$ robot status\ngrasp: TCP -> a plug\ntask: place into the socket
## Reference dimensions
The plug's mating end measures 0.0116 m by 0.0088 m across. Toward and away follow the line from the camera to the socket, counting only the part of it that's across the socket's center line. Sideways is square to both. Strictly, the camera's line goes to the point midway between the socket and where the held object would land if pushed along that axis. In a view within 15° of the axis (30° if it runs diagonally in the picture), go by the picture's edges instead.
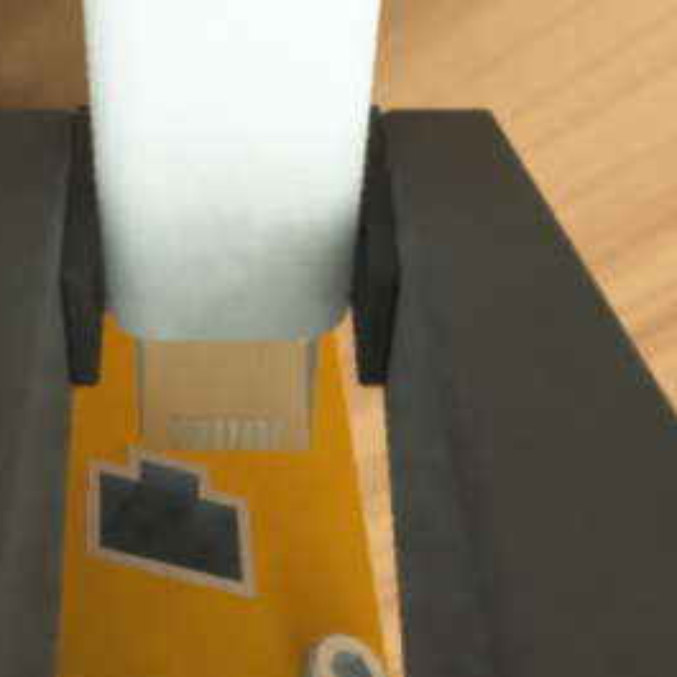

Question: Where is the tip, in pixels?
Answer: [225, 413]

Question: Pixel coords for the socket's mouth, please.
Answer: [170, 526]

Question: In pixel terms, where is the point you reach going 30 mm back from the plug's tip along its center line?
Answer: [229, 99]

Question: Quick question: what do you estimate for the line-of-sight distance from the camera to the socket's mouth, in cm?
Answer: 11.6 cm

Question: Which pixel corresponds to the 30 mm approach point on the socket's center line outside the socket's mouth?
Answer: [368, 266]

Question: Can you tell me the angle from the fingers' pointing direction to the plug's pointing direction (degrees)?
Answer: 90 degrees

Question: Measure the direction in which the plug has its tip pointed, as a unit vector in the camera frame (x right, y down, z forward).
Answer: [0.00, 0.74, 0.67]

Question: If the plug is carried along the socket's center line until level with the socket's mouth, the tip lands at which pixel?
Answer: [146, 520]

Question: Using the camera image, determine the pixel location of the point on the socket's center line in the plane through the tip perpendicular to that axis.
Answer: [250, 421]

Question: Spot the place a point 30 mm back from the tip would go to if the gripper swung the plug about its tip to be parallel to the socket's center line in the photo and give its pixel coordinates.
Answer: [450, 110]

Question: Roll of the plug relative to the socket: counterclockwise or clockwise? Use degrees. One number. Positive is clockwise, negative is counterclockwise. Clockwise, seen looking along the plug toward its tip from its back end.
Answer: 2

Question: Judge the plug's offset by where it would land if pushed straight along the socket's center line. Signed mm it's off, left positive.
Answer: 1.8 mm

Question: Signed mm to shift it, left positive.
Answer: -1.8 mm

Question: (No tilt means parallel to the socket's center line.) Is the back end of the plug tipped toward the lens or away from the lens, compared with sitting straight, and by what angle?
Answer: Toward the lens, 18°

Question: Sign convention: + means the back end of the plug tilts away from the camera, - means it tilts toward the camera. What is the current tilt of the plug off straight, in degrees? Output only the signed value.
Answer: -18

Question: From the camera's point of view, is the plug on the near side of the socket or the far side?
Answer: The near side.

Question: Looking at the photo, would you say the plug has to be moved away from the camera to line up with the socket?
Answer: Yes

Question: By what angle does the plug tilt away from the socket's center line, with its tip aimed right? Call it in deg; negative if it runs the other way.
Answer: 20

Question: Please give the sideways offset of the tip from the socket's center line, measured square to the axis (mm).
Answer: 2.0 mm
